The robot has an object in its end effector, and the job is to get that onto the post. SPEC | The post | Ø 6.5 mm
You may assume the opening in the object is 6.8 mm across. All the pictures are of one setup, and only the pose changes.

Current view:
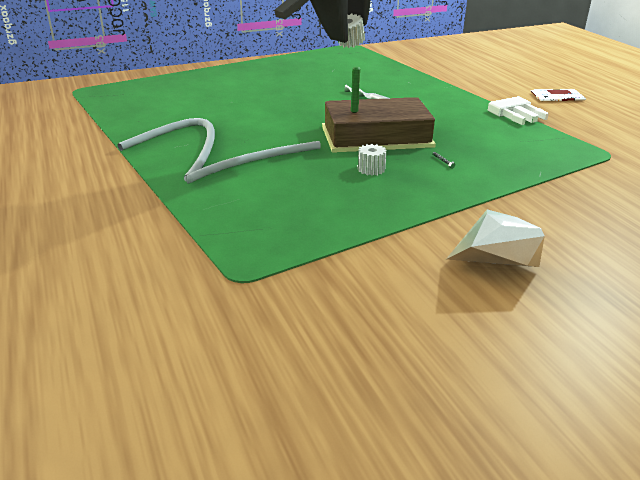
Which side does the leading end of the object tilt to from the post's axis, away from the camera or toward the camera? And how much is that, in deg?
away, 17 degrees
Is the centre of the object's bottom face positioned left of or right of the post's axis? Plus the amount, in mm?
left, 4.6 mm
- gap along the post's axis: 20.9 mm

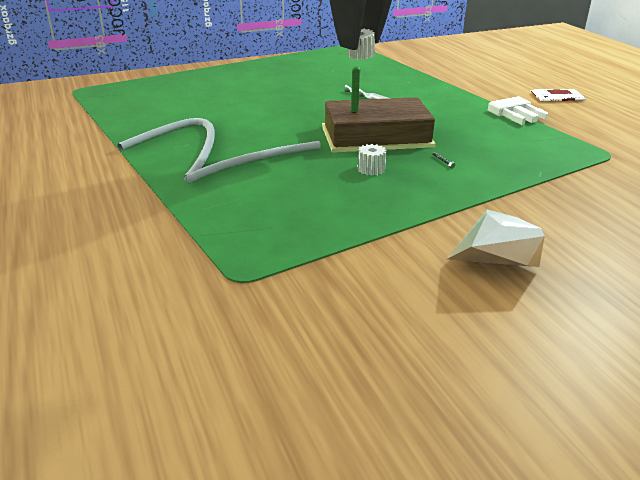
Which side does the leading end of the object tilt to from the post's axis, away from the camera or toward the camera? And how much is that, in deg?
away, 6 degrees
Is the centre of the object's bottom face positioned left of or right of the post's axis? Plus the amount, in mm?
right, 3.5 mm
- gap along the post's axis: 10.8 mm

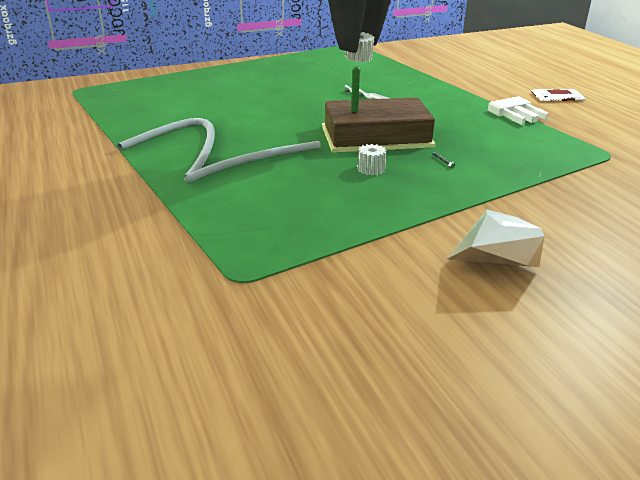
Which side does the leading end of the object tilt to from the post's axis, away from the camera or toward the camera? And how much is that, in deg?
away, 6 degrees
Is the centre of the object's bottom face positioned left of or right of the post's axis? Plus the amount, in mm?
right, 1.3 mm
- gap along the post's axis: 8.2 mm

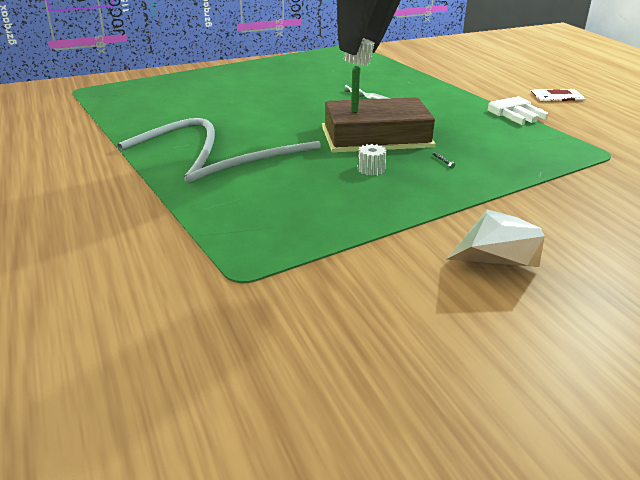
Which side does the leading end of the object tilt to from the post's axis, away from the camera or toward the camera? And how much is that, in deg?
toward, 3 degrees
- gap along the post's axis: 3.7 mm

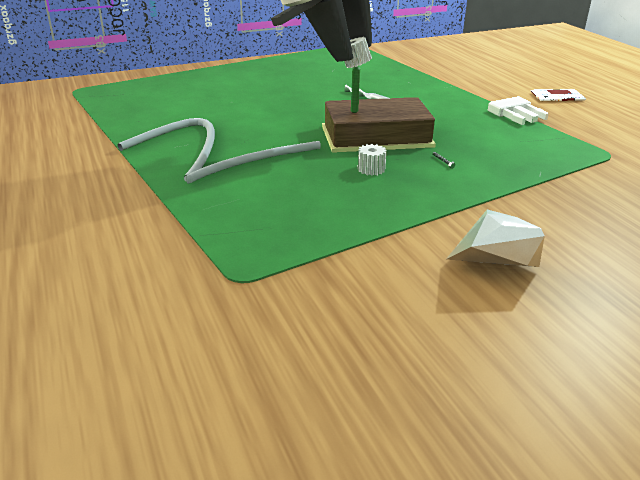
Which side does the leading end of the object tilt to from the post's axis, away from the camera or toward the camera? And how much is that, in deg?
toward, 2 degrees
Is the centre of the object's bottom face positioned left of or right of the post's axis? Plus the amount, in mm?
right, 1.9 mm
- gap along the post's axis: 4.9 mm
